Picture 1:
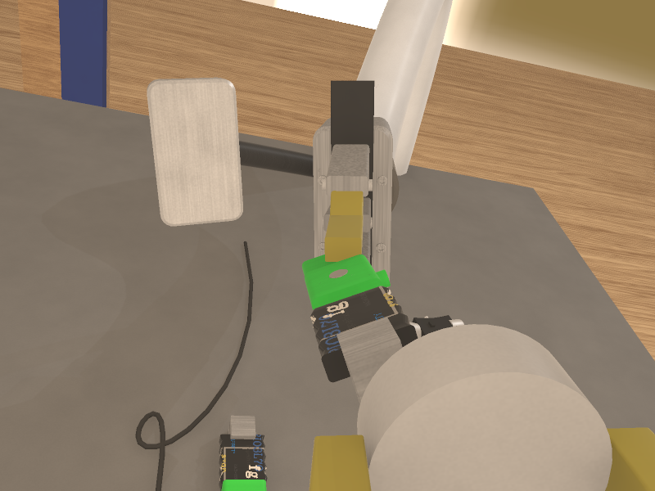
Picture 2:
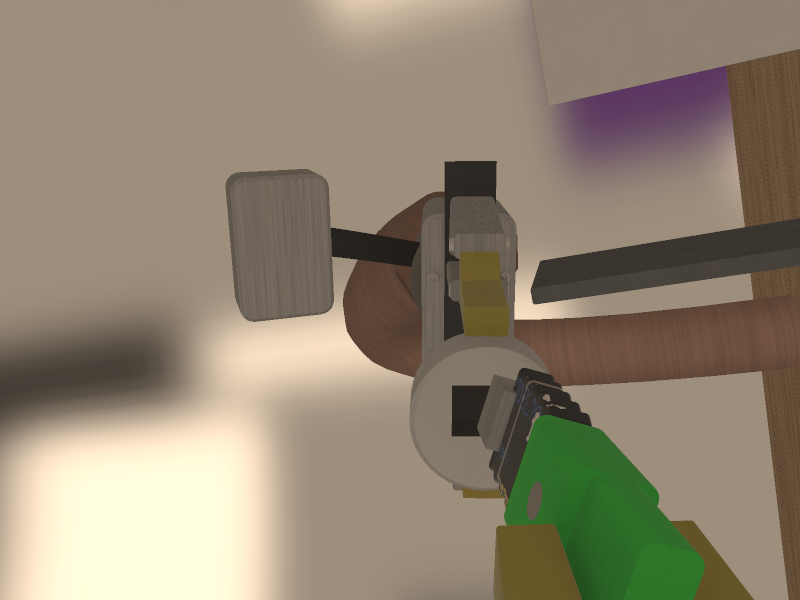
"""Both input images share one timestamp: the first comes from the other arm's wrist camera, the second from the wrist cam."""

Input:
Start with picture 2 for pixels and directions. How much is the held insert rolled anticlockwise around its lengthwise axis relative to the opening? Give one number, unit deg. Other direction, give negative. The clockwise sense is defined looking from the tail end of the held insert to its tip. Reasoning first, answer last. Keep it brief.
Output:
Across its tip, its midline runs from (503, 432) to (520, 382)
Matched to the opening, that would run from (511, 433) to (512, 381)
So it's rolled about 17° clockwise
Answer: -17
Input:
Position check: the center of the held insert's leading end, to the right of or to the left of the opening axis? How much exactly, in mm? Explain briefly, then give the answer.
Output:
Tip at (512, 407), opening at (478, 411)
Gap along the axis ≈ 21.4 mm
Pushed straight in, it lands at (503, 377)
Its miss has a component of 31.1 px to the right
Scale that way ≈ 3.72 px/mm
Offset = 31.1 / 3.72 = 8.4 mm
Answer: right, 8.4 mm
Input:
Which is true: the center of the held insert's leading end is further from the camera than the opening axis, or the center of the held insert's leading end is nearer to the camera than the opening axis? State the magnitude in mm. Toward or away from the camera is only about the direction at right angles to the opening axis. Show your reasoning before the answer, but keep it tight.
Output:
Picture 2: tip at (512, 407), opening at (478, 411)
Picture 1: tip at (381, 375), opening at (446, 407)
Let g be the gap along the axis, d the offset away from picture 2's camera, and s the offset to the right in picture 2
s ≈ 8.4 mm
In picture 2 it looks 0.4 mm out along the axis: 0.38 g + 0.92 d - 0.05 s = 0.4
In picture 1 it looks 11.6 mm out along the axis: 0.62 g - 0.45 d - 0.64 s = 11.6
Solving: g = 21.6 mm, d = -8.0 mm
Answer: nearer, 8.0 mm
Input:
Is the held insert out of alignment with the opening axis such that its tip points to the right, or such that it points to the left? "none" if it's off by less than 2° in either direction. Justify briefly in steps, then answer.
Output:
Tip at (512, 407)
50 mm back along its center line: (567, 498)
If it were straight, that would be at (544, 518)
The difference has a component of 26.0 px to the right
At about 5.93 px/mm, that's 26.0 / 5.93 = 4.4 mm
Its tail end leans asin(4.4 / 50) = 5° that way, so its tip points to the left
Answer: left
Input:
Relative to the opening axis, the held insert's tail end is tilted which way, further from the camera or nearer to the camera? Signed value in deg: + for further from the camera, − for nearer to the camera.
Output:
-3
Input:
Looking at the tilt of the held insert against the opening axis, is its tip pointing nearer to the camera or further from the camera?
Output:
further
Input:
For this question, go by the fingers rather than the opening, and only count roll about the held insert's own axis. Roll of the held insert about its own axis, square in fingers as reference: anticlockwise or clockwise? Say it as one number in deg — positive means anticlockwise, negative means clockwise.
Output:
-17
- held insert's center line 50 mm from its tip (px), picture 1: (347, 298)
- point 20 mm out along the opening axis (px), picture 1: (424, 353)
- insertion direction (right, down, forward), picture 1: [0.06, 0.35, -0.94]
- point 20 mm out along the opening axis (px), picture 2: (484, 442)
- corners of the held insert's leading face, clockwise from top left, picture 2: (494, 375), (545, 389), (529, 439), (478, 425)
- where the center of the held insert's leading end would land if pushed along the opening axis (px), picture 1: (396, 435)
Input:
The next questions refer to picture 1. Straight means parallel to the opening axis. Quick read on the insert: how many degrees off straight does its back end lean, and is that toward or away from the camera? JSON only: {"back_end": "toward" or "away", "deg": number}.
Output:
{"back_end": "away", "deg": 3}
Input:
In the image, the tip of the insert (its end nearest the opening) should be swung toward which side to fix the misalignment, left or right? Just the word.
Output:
left
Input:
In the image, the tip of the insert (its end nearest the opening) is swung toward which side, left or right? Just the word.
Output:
right
